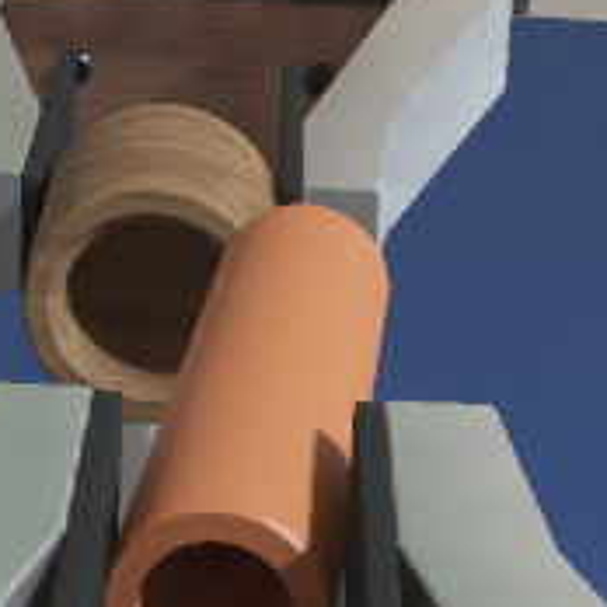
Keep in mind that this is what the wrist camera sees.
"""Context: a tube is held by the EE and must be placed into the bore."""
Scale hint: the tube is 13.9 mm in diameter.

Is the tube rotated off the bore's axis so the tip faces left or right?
right
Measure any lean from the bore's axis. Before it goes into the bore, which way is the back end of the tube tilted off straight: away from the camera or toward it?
The back end is tilted 3° toward the camera.
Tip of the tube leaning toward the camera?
No
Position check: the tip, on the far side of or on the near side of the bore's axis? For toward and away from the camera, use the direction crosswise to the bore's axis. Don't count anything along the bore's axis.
near side
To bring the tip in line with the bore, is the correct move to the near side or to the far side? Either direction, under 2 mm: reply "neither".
far side
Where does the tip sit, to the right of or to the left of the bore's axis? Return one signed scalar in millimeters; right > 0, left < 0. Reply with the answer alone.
13
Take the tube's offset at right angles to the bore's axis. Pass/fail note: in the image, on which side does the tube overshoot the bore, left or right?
Right
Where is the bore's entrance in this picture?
(149,308)
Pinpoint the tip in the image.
(303,286)
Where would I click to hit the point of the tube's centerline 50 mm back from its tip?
(237,532)
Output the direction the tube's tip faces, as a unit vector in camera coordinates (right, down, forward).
[0.08, -0.29, 0.95]
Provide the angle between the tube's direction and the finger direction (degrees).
5°
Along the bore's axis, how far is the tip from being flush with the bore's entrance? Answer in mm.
13 mm
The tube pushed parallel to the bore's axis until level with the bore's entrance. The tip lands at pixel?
(302,230)
